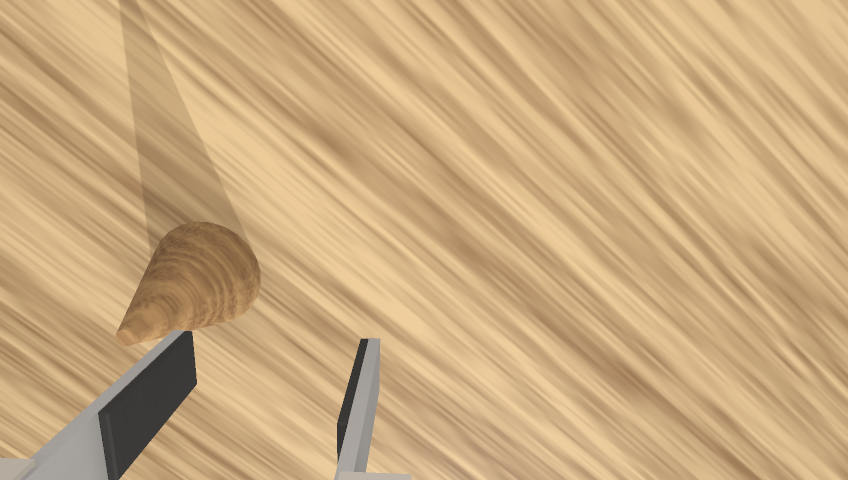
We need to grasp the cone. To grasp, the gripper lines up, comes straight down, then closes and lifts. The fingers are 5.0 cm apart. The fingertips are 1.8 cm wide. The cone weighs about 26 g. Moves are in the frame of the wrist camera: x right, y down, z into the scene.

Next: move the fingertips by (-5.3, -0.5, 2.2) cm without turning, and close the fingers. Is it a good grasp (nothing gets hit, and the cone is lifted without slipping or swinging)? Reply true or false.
true

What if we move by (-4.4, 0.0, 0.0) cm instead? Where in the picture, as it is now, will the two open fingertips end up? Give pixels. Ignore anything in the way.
(50, 357) and (215, 364)

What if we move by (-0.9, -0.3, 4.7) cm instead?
(226, 322) and (352, 328)

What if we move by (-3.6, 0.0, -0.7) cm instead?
(60, 363) and (234, 370)

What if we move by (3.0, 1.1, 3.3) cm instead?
(317, 366) and (452, 371)

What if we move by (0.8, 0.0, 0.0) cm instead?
(221, 356) and (386, 363)

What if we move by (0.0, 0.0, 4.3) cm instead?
(246, 331) and (374, 336)
